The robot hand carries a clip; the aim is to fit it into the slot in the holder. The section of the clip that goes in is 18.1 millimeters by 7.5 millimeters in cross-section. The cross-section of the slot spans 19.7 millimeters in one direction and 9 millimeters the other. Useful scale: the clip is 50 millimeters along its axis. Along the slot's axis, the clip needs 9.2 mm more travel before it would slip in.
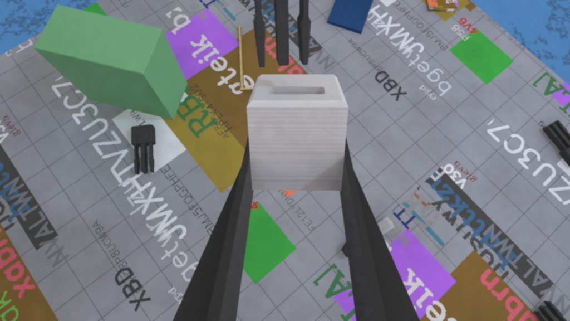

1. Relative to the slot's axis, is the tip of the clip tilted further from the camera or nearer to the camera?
Further
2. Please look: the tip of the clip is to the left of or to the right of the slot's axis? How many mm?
5 mm left
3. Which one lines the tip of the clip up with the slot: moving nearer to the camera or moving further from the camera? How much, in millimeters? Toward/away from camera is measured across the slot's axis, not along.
1 mm nearer
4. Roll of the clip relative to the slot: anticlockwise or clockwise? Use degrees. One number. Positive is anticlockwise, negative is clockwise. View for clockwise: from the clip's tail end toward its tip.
8.7
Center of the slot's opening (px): (296, 90)
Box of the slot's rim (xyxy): [268, 86, 325, 94]
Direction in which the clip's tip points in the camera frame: [0.02, 0.85, 0.53]
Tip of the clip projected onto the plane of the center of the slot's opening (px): (283, 89)
